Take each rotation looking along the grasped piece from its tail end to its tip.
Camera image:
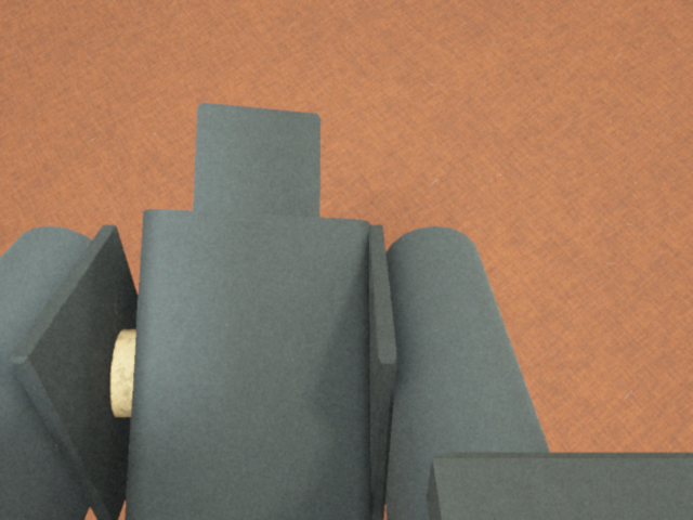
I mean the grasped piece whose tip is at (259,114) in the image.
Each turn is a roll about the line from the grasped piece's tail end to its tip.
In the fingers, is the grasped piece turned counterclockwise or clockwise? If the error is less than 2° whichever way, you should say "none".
Clockwise
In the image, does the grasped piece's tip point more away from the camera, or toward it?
Away
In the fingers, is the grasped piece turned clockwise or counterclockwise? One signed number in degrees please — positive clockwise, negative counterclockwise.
13
